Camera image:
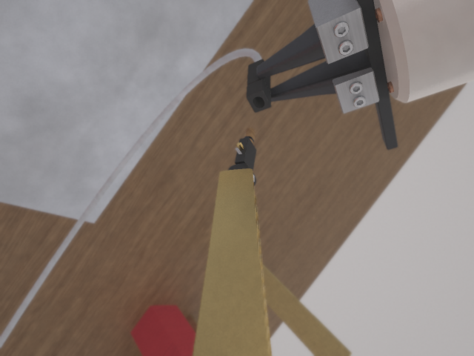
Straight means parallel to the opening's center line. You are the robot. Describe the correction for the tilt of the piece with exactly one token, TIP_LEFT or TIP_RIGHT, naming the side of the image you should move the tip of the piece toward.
TIP_LEFT

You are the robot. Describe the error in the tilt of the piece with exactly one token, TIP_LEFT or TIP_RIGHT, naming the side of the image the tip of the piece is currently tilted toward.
TIP_RIGHT

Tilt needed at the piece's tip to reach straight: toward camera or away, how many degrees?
Away, 7°

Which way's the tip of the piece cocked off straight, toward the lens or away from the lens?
Toward

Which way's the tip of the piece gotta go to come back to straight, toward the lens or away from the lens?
Away

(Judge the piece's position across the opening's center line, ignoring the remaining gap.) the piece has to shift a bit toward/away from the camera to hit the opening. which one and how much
toward, 14 mm

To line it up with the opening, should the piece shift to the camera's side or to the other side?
the camera's side

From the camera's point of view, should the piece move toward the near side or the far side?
Toward the near side.

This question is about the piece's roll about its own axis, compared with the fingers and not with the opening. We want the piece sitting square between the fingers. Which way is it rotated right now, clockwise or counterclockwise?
Right now it's rotated counterclockwise, by 17°.

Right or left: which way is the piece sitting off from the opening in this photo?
left

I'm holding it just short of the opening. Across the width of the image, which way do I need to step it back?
To the right.
